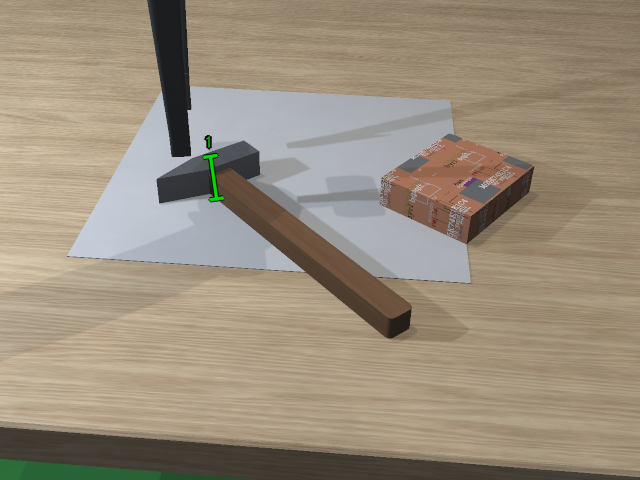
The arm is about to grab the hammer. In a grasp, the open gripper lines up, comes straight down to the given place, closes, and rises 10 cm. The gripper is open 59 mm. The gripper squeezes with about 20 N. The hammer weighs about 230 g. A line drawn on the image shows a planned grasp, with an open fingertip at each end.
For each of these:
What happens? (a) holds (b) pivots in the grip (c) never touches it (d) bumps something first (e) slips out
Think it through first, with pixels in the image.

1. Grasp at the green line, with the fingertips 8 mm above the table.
Open fingertips: (210, 156) and (216, 198)
Way in: clear.
The fingers overlap it by 12 mm from their tips.
Width at the pads: 32 mm
Once gripped, the pads press on it about 10° from head-on.
Weight: about 230 g
Center of mass: (226, 179), 10 mm horizontally from the middle of where it's gripped
The pads can hold that.
Answer: a
